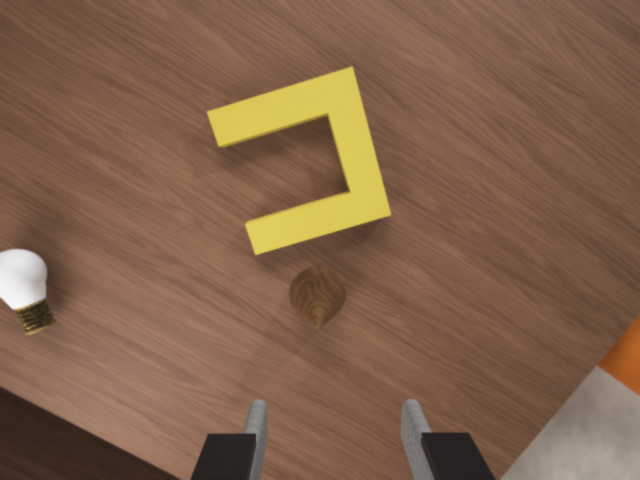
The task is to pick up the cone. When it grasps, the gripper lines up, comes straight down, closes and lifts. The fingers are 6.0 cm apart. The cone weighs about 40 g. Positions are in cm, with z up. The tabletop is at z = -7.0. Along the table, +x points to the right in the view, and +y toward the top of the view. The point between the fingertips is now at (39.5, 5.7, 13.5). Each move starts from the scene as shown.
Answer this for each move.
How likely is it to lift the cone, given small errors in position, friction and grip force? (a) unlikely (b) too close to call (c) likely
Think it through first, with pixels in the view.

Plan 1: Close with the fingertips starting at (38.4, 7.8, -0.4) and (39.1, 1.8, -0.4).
Open fingertips: (311, 282) and (320, 351)
Their height above the table: 6.6 cm
Way in: clear.
The fingers overlap it by 0.9 cm from their tips.
Width at the pads: 0.9 cm
Once gripped, the pads press on it about 20° from head-on.
Weight: about 40 g
Center of mass: (317, 301), 0.0 cm horizontally from the middle of where it's gripped
The pads can hold that.
Answer: c

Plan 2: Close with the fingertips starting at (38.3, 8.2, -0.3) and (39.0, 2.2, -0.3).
Open fingertips: (309, 277) and (318, 347)
Their height above the table: 6.7 cm
Way in: clear.
The fingers overlap it by 0.9 cm from their tips.
Width at the pads: 0.9 cm
Once gripped, the pads press on it about 20° from head-on.
Weight: about 40 g
Center of mass: (317, 301), 0.0 cm horizontally from the middle of where it's gripped
The pads can hold that.
Answer: c

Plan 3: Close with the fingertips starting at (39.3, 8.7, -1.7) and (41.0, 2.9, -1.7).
Open fingertips: (321, 266) and (341, 331)
Their height above the table: 5.3 cm
Way in: clear.
The fingers overlap it by 1.6 cm from their tips.
They only catch its edge, so the first finger pushes it aside.
Answer: a

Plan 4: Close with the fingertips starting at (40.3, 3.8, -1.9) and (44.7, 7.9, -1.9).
Open fingertips: (333, 320) and (386, 274)
Their height above the table: 5.1 cm
Way in: a finger hits the cone at (321, 326).
Answer: a

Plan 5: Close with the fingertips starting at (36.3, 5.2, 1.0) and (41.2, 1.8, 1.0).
Open fingertips: (283, 319) and (346, 359)
Their height above the table: 8.0 cm
Way in: clear.
Between the pads: nothing. They close 0.4 cm short of it.
Answer: a

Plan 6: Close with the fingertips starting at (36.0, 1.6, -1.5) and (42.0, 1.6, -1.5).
Open fingertips: (283, 347) and (353, 347)
Their height above the table: 5.5 cm
Way in: clear.
Between the pads: nothing. They close 0.8 cm to the side of it.
Answer: a
